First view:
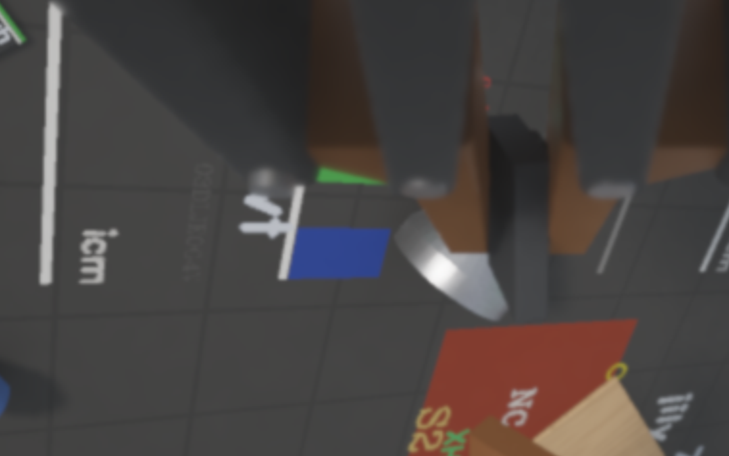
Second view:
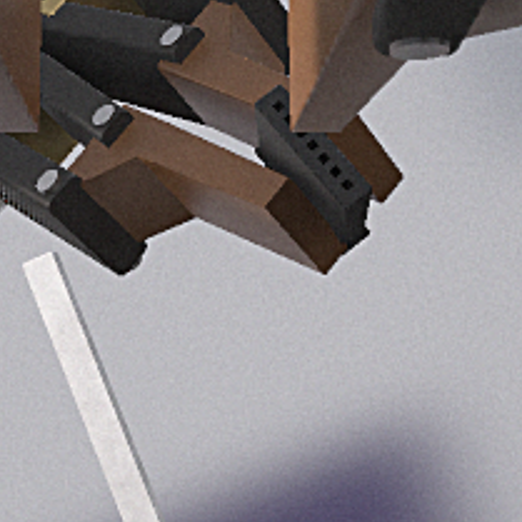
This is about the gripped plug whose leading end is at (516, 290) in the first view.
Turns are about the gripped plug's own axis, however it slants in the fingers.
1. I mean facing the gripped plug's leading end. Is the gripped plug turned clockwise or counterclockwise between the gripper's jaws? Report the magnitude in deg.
clockwise, 13.0 deg
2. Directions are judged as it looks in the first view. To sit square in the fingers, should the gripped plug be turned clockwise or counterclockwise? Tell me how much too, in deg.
clockwise, 13.0 deg
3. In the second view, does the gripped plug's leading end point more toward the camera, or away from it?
toward
